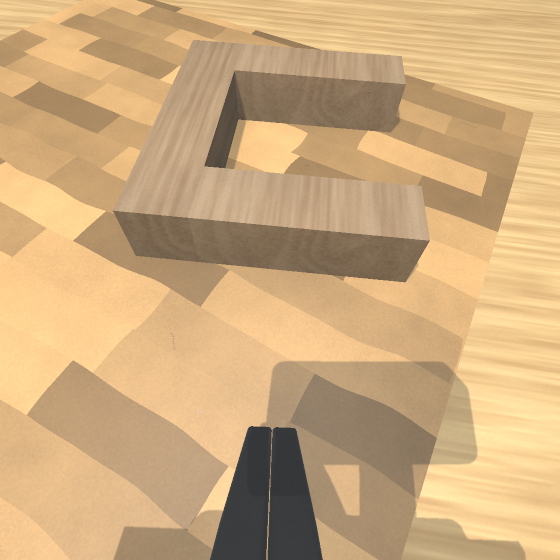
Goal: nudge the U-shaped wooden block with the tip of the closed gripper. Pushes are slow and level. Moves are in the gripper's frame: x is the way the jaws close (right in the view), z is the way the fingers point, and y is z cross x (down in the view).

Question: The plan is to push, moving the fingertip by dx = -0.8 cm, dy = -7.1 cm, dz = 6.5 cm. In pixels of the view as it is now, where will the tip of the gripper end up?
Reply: (262, 190)

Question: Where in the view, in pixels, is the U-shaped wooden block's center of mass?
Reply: (263, 142)

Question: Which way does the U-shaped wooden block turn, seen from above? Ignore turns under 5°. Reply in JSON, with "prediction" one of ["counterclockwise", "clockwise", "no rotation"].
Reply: {"prediction": "no rotation"}

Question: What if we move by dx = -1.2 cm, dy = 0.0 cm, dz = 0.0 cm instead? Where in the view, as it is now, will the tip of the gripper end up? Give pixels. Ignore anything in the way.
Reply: (227, 436)

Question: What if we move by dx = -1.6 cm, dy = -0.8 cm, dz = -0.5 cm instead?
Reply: (212, 421)
